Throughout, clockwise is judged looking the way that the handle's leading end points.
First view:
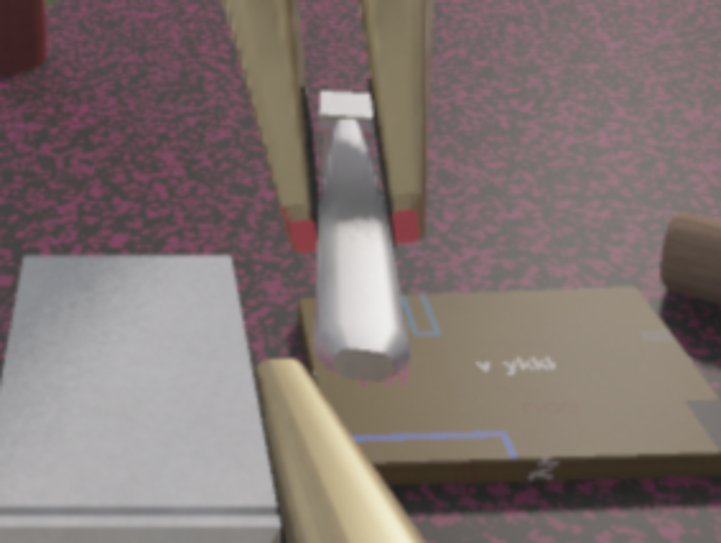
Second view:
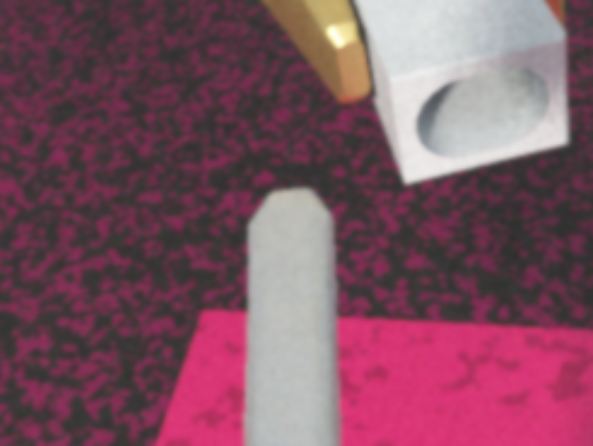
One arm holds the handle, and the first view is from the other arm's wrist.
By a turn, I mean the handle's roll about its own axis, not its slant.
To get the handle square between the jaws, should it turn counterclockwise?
no
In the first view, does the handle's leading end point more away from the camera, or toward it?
toward
